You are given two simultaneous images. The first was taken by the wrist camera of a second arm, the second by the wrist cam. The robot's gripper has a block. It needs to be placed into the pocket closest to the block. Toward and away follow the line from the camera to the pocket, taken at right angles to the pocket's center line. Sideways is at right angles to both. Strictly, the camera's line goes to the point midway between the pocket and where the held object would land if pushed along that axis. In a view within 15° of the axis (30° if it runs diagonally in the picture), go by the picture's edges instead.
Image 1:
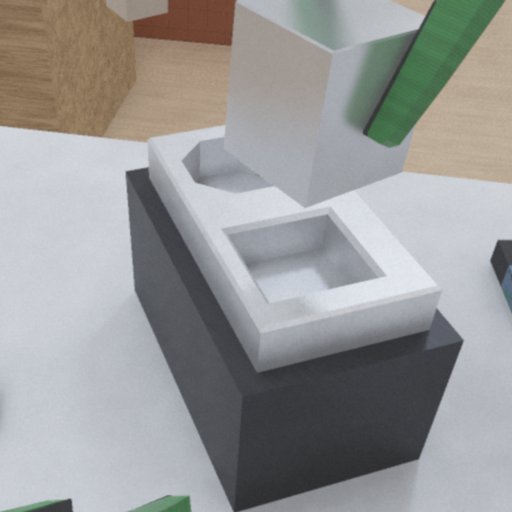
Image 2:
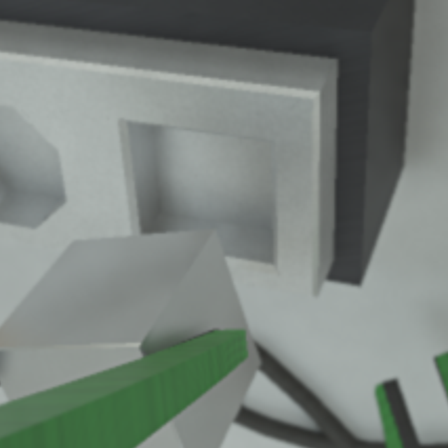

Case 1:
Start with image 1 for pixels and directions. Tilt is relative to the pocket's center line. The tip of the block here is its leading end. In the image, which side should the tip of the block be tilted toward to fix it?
Right
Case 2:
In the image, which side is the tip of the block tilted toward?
Left
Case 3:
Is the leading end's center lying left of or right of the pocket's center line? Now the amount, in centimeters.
0.0 cm
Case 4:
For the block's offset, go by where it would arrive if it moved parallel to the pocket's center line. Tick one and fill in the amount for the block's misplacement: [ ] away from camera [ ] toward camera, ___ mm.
Toward camera, 5 mm
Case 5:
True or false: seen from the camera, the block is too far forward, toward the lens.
True
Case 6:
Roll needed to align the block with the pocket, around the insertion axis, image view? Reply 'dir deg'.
cw 16
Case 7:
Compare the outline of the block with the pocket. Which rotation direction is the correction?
Clockwise
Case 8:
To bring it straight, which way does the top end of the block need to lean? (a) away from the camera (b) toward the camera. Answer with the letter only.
b
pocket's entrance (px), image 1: (301, 251)
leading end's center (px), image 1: (311, 162)
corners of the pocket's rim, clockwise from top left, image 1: (227, 230), (328, 209), (380, 274), (270, 299)
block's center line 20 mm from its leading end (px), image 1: (327, 74)
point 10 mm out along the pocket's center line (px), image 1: (305, 219)
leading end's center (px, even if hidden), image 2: (168, 300)
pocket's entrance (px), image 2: (199, 198)
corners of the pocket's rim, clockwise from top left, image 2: (124, 125), (268, 145), (271, 268), (138, 245)
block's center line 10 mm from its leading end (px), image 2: (146, 333)
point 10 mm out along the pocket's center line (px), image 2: (182, 226)
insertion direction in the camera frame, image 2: [0.31, -0.56, 0.77]
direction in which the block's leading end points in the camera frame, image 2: [0.32, -0.51, 0.80]
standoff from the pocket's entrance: 2.9 cm
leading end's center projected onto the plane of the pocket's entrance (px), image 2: (219, 212)
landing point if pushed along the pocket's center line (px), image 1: (298, 263)
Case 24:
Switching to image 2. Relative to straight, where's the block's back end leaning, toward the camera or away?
It's leaning toward the camera.
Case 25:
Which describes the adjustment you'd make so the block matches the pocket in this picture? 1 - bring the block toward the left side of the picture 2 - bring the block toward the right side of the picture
1
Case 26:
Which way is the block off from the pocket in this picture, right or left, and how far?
Right, 5 mm
